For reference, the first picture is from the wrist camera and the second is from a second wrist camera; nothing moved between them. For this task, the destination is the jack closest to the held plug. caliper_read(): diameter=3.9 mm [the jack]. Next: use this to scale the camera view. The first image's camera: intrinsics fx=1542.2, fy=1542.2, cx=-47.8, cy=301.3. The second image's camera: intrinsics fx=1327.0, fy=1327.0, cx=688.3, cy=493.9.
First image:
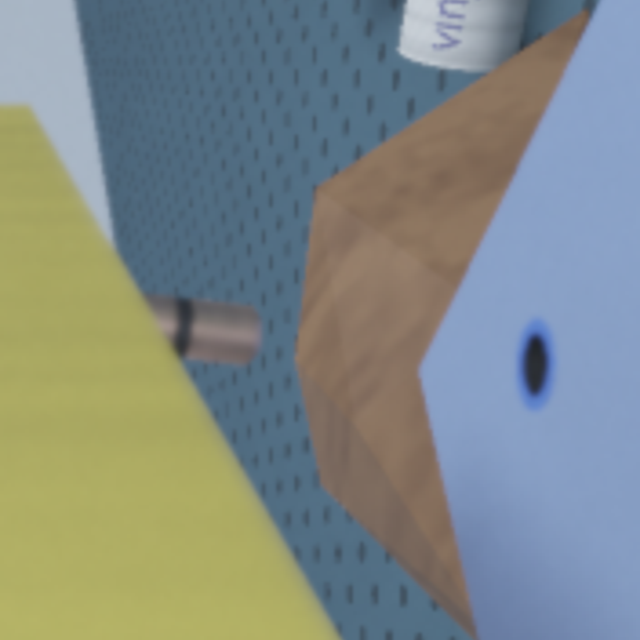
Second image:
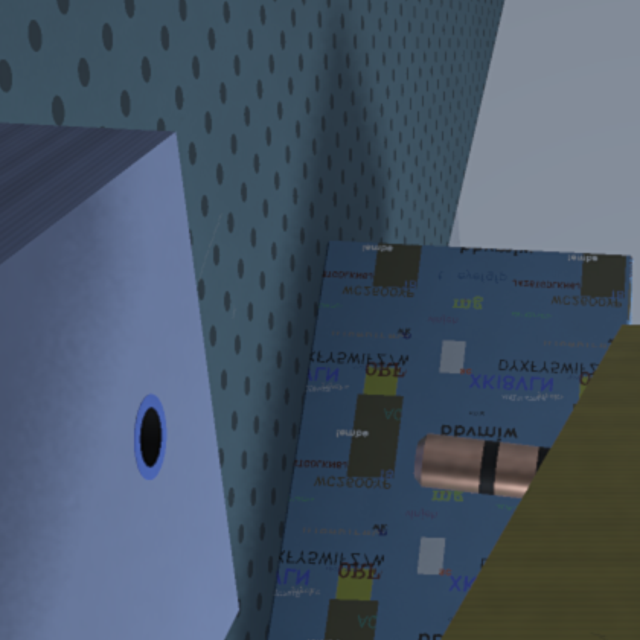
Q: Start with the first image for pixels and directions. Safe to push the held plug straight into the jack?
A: Not yet. Swing the held plug's rear end 4.2° toward the bottom of the picture and 3.7° to the far side, pivoting on its leading end. Shift the held plug 0.10 cm toward the bottom of the picture and 0.05 cm to the far side. Then push it straight in.
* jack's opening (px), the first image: x=535, y=364
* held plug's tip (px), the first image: x=255, y=336
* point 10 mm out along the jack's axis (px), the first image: x=367, y=357
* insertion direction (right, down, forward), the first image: [1.00, 0.04, 0.04]
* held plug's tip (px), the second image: x=417, y=459
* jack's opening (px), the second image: x=150, y=437
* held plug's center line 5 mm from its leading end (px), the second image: x=494, y=468
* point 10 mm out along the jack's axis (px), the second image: x=308, y=444
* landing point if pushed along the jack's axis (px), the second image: x=154, y=447
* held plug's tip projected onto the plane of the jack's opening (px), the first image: x=539, y=348
